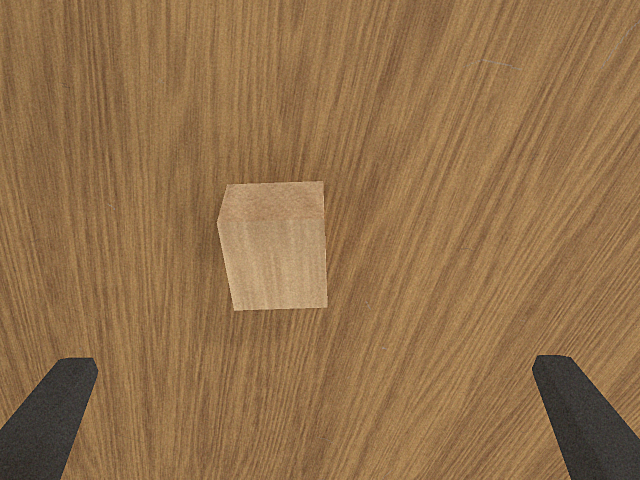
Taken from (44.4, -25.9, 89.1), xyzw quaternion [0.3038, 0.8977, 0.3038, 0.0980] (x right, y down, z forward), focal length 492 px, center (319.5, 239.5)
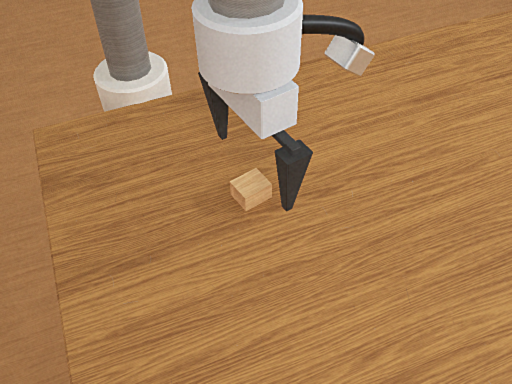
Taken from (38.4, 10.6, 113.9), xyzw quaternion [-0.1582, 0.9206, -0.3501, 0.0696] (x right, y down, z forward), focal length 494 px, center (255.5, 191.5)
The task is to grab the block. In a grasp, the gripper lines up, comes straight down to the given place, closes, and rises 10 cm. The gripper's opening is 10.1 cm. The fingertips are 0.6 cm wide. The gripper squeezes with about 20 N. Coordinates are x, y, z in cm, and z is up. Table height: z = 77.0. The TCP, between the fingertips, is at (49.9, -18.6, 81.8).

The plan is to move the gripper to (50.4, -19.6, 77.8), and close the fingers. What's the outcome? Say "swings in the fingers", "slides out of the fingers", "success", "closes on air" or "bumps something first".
success
